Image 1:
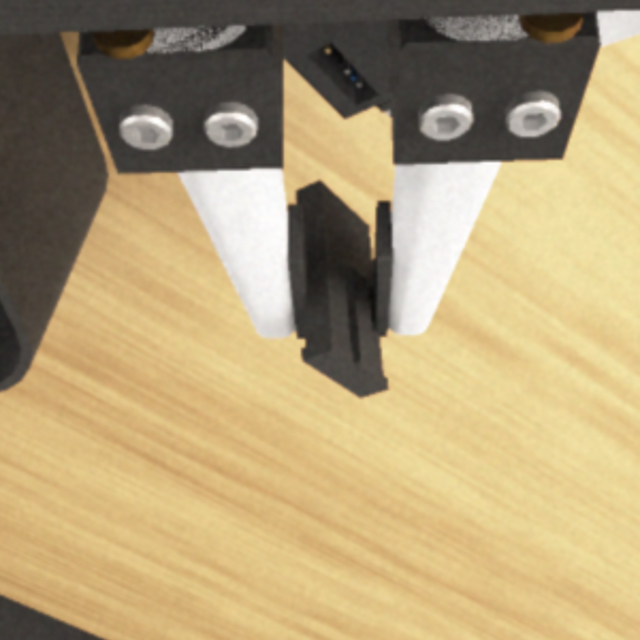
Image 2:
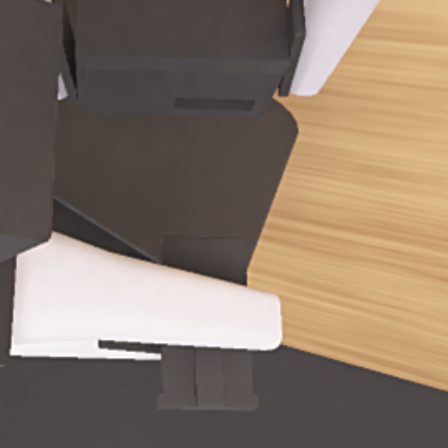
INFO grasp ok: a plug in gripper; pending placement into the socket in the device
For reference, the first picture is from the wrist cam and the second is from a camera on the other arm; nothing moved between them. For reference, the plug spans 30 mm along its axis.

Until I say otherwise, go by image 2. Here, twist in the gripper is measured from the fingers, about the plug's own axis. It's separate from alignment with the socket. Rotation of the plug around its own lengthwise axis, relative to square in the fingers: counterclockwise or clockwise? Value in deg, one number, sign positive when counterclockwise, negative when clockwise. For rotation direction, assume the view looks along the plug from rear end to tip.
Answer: 30.6
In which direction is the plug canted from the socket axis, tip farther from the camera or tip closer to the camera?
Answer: farther
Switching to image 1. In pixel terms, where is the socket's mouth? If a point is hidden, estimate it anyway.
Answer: (344, 75)
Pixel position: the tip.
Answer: (333, 207)
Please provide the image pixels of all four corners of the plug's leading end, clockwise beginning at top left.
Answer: (295, 189), (320, 177), (369, 223), (345, 233)
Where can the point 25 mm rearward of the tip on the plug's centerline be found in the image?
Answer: (344, 348)
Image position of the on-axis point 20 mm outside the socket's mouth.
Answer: (346, 175)
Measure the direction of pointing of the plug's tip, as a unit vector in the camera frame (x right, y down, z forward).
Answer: [-0.05, -0.92, 0.38]
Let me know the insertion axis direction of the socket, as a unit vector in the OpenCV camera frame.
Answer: [-0.01, -0.94, 0.35]
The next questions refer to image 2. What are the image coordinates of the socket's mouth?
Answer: (214, 104)
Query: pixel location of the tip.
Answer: (202, 240)
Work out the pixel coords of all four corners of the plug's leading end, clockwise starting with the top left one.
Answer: (162, 235), (244, 237), (240, 245), (160, 243)
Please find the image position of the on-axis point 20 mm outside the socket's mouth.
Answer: (217, 202)
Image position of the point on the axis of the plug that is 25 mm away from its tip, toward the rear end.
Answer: (206, 380)
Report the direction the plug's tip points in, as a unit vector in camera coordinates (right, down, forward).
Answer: [0.01, -0.92, 0.40]
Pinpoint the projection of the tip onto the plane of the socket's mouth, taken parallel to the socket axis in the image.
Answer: (199, 106)
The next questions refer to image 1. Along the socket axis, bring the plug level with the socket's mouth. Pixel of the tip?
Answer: (330, 68)
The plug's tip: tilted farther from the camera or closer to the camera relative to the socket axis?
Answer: farther
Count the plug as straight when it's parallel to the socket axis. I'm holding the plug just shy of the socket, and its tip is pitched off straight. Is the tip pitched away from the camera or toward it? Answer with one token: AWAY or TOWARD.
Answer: AWAY
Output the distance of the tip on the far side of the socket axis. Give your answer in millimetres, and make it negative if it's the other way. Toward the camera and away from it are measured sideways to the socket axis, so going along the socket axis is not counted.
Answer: -2.0
